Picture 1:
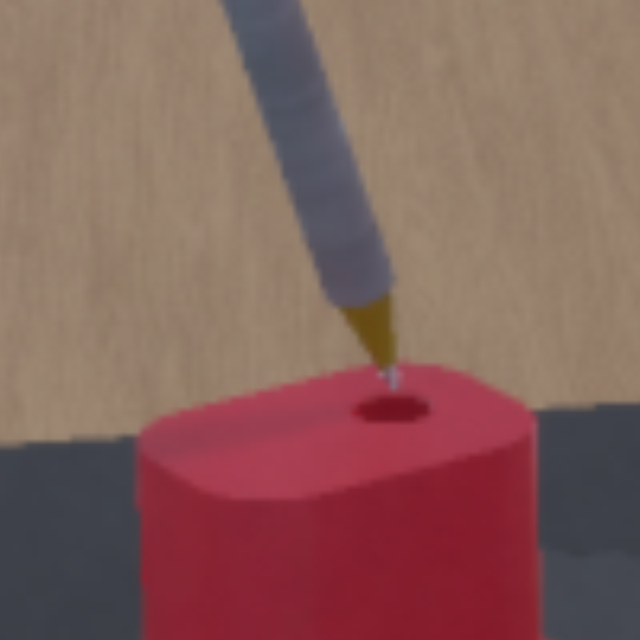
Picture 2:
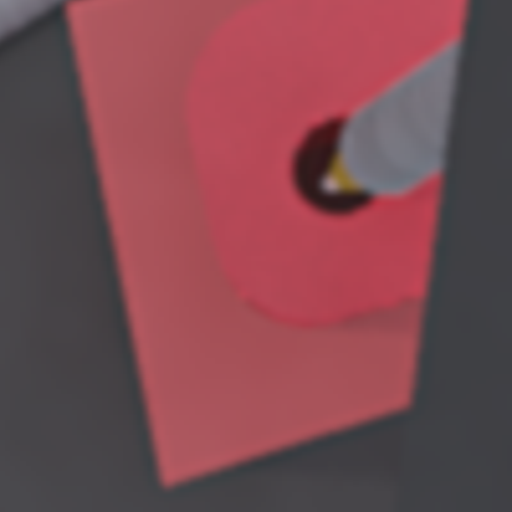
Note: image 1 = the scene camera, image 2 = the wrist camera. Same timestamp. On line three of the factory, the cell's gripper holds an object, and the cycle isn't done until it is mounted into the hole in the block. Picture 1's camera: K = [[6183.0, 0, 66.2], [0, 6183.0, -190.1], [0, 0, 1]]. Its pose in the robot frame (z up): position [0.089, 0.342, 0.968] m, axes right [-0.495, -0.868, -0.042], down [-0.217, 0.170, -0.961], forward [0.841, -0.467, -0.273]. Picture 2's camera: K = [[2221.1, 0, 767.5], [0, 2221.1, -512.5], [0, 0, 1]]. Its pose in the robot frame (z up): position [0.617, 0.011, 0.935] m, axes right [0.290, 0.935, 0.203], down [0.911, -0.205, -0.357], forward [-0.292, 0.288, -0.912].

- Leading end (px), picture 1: (396, 389)
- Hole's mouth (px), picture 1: (392, 407)
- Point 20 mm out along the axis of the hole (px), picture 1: (387, 228)
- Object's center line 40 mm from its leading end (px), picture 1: (287, 78)
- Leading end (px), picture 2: (330, 184)
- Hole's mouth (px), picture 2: (341, 165)
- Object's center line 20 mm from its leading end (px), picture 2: (415, 128)
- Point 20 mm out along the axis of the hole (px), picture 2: (348, 145)
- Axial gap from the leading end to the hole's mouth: 1 mm
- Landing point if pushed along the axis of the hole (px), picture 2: (329, 185)
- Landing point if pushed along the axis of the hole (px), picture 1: (396, 401)
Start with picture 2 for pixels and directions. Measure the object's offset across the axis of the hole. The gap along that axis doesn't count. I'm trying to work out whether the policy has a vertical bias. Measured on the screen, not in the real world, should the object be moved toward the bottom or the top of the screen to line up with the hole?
Top
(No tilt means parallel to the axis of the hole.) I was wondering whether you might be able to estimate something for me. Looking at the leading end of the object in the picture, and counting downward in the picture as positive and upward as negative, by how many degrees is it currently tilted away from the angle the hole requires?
+9°
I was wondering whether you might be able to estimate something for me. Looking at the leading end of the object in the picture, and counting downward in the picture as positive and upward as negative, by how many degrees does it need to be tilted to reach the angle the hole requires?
-9°
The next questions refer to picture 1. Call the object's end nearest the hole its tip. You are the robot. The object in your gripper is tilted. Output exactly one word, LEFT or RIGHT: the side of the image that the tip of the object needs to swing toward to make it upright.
LEFT
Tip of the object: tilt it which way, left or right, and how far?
15° to the left
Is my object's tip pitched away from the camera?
Yes.
